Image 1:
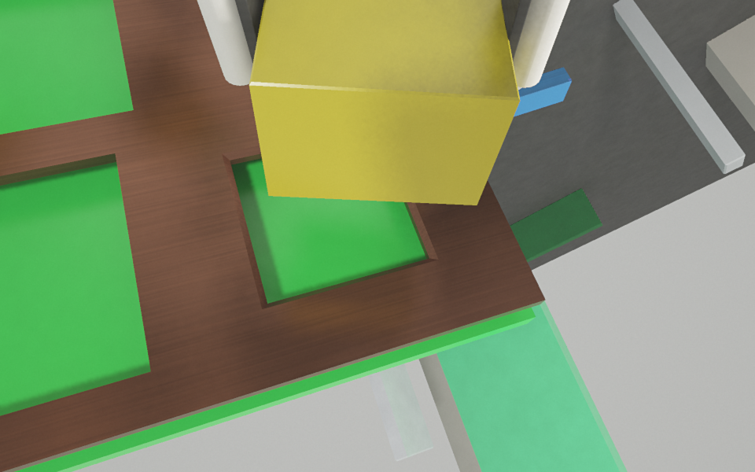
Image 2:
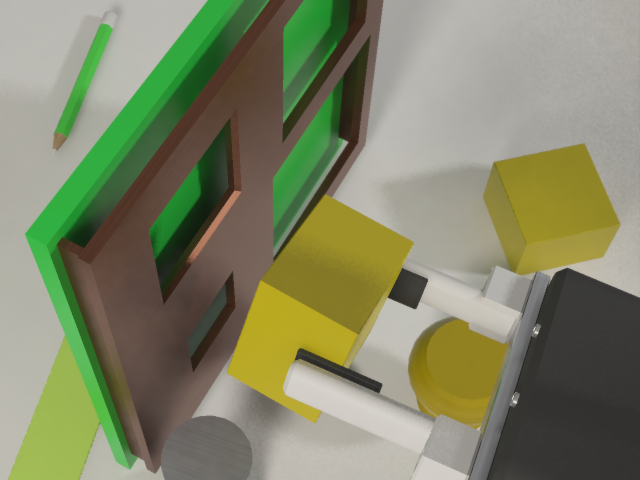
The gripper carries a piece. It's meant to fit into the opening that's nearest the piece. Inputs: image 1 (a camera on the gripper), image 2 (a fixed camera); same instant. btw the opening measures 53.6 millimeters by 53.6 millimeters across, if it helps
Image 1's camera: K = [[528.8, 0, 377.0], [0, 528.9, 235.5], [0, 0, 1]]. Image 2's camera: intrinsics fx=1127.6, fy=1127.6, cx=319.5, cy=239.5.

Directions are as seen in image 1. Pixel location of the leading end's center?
[374, 123]
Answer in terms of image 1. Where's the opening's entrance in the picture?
[327, 205]
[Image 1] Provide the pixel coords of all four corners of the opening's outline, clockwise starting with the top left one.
[228, 156], [377, 125], [430, 255], [267, 301]
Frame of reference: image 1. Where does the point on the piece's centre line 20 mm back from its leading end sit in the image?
[380, 65]
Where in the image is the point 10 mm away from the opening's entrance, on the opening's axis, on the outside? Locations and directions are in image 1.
[328, 189]
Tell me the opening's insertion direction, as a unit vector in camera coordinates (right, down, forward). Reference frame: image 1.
[-0.11, 0.43, 0.89]
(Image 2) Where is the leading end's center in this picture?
[275, 283]
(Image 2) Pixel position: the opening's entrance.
[199, 209]
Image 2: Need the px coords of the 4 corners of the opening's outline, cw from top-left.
[234, 114], [238, 192], [166, 298], [152, 228]
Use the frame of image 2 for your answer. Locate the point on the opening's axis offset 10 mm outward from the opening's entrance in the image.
[222, 221]
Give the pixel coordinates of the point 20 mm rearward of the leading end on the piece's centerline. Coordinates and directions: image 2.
[324, 310]
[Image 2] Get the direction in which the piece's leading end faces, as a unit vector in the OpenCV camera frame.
[-0.87, -0.48, 0.12]
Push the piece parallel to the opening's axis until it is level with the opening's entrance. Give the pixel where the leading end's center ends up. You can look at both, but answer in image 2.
[181, 235]
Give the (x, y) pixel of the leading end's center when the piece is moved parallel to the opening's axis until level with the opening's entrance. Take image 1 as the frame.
[362, 196]
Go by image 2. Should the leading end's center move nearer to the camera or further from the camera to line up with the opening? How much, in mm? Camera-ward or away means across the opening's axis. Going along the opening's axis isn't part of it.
4.9 mm further
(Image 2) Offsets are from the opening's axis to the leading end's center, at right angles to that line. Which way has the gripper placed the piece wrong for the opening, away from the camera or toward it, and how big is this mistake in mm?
Toward the camera, 4.9 mm.
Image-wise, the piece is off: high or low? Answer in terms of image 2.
Low
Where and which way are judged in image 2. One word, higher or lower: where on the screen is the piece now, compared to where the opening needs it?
lower
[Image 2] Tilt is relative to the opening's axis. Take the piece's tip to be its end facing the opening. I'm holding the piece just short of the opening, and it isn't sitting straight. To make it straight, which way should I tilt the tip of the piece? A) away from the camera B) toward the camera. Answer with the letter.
A
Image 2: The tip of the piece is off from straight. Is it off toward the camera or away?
toward
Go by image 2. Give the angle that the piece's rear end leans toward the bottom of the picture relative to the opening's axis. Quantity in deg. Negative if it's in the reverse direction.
2.1
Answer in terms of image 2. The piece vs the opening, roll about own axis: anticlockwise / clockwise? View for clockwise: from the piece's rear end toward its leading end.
clockwise
